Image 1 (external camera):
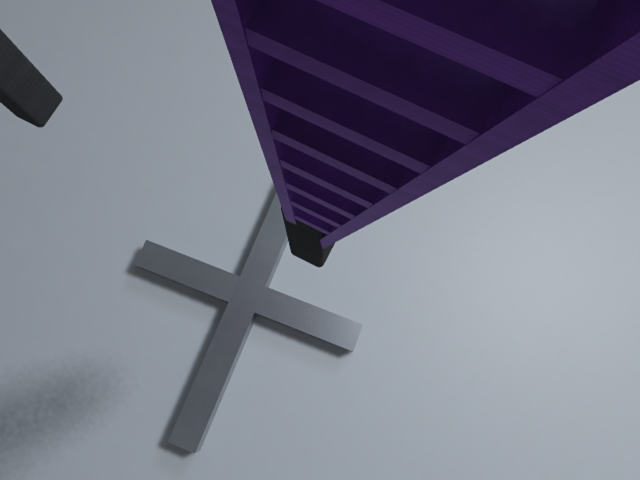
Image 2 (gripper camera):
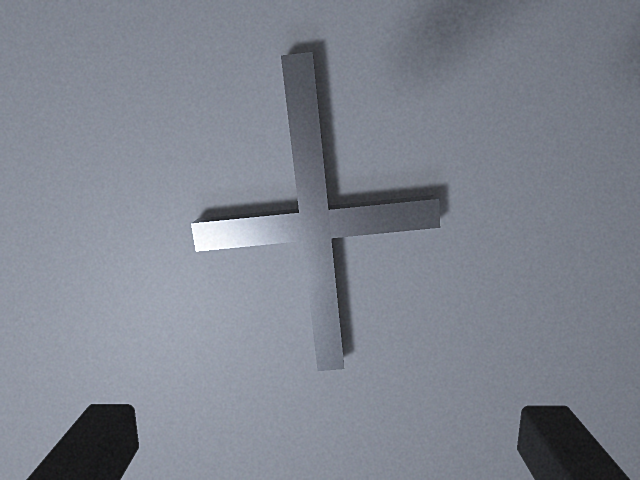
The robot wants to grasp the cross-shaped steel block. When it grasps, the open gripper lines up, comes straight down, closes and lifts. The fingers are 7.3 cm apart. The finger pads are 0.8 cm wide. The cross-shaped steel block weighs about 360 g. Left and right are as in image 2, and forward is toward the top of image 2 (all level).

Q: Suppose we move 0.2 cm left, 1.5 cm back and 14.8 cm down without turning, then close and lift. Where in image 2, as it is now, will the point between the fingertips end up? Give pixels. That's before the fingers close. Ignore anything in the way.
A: (322, 267)

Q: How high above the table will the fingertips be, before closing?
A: 0.4 cm

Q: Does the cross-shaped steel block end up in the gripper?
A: Yes.

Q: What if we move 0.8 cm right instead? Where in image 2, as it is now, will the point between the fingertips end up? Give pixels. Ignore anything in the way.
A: (366, 427)

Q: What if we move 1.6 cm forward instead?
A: (327, 351)

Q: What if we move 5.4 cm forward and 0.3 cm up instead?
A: (328, 140)

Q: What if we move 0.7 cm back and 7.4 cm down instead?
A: (326, 310)

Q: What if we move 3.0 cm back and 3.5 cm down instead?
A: (326, 438)

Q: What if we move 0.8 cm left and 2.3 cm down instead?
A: (295, 365)

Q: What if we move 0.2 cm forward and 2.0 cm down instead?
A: (326, 365)
